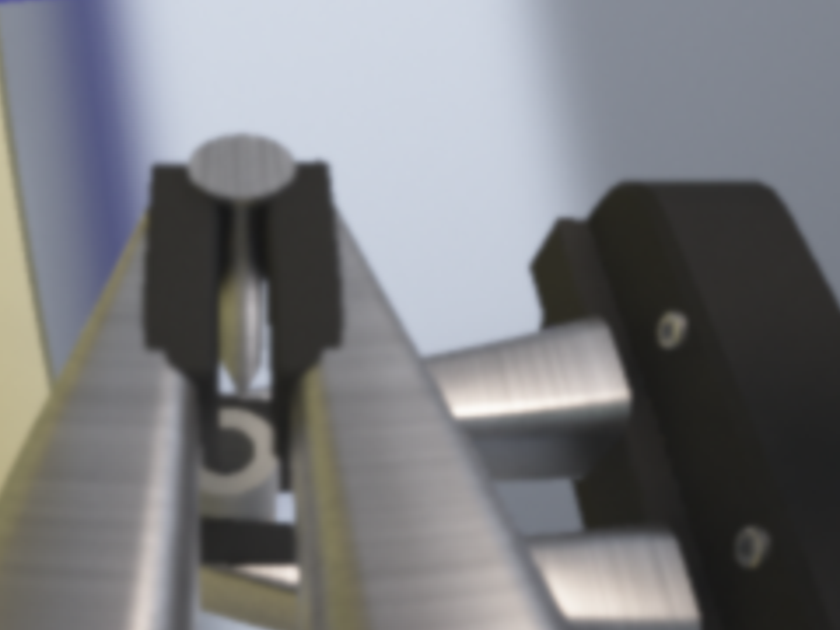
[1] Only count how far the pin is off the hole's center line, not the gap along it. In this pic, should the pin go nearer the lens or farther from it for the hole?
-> Nearer
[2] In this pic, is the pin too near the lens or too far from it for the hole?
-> Too far
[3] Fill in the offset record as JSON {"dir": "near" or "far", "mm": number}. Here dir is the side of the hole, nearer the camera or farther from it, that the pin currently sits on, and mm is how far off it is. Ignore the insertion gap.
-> {"dir": "far", "mm": 5.4}
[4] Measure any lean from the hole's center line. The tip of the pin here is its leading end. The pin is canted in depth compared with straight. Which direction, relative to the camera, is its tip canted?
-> Toward the camera
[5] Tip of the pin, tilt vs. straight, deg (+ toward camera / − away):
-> 8.0°
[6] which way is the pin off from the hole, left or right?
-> right
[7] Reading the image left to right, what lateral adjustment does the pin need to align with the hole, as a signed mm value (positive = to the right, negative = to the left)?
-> -2.0 mm
